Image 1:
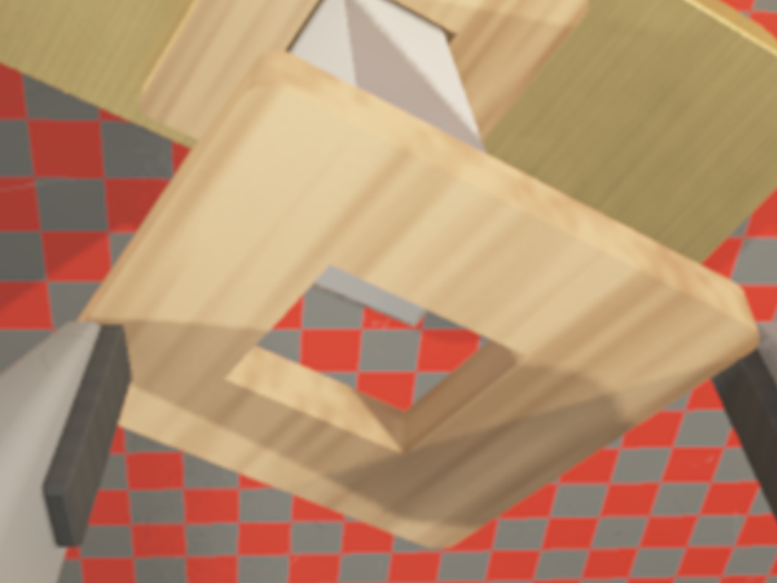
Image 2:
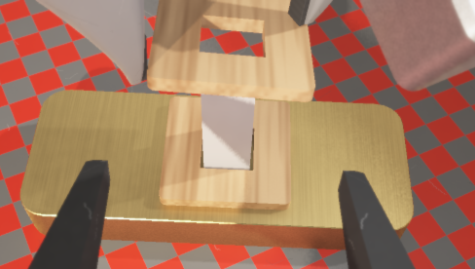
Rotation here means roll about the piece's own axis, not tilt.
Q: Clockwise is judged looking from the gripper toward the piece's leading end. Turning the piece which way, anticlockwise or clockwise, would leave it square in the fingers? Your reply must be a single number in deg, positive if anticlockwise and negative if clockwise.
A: 32
